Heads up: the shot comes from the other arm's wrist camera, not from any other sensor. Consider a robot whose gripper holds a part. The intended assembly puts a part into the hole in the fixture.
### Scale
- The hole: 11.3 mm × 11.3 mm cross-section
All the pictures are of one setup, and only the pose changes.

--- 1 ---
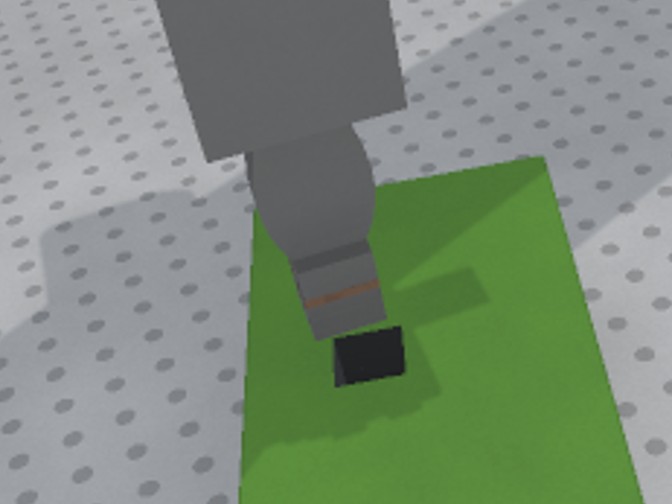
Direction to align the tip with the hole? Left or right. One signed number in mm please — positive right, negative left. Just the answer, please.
1.9
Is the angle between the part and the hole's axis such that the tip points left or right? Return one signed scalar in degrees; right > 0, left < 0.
-2

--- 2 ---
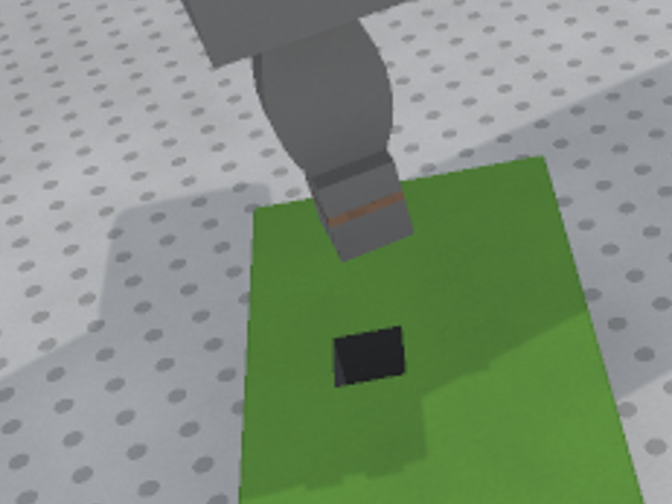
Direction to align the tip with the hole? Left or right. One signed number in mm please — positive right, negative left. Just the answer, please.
-4.7
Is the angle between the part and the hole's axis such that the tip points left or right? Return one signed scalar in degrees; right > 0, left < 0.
2

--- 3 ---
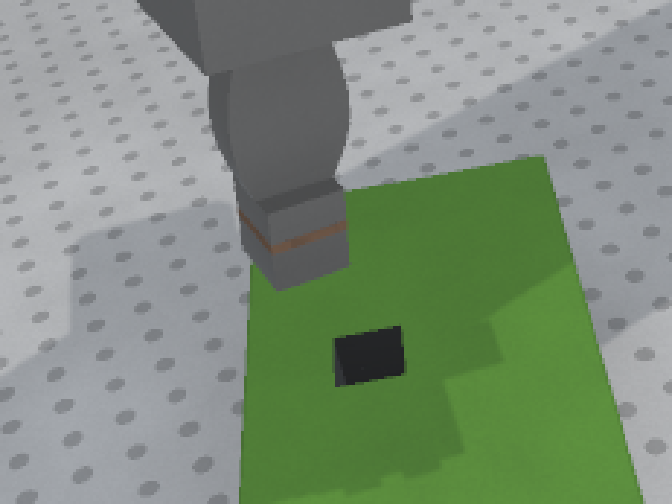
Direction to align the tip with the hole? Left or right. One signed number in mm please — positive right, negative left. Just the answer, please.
6.1
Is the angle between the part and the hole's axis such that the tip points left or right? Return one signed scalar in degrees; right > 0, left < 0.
-9

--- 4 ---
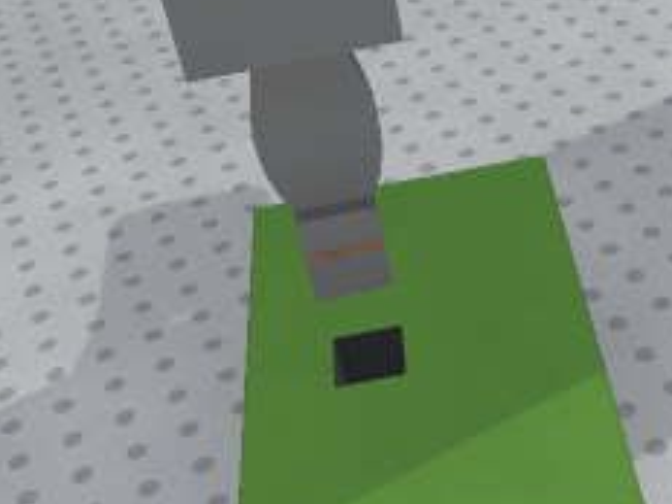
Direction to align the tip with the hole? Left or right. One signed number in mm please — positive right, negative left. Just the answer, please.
-0.9
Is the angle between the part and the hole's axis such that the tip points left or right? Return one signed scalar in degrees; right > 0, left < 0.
-2

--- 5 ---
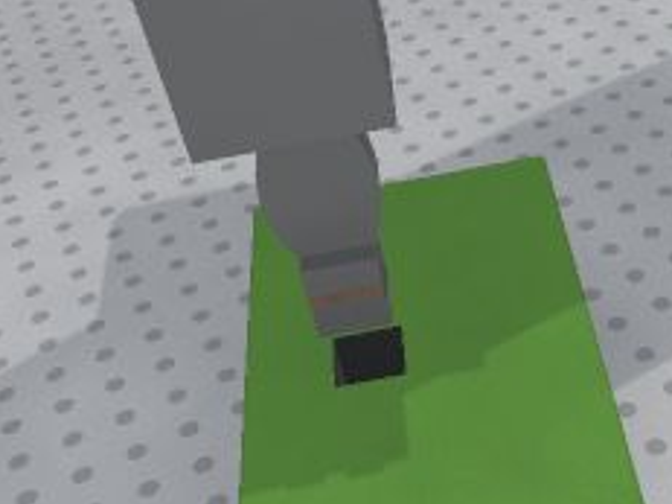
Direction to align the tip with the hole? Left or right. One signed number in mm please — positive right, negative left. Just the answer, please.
0.0
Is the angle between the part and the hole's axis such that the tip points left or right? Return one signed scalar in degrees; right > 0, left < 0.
0

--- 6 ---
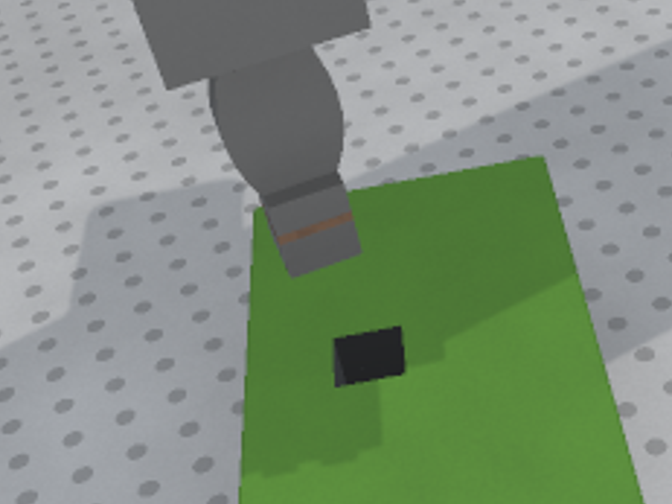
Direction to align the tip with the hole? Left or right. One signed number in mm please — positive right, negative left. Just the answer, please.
2.9
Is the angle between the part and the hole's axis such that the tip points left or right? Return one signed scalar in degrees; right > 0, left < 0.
0
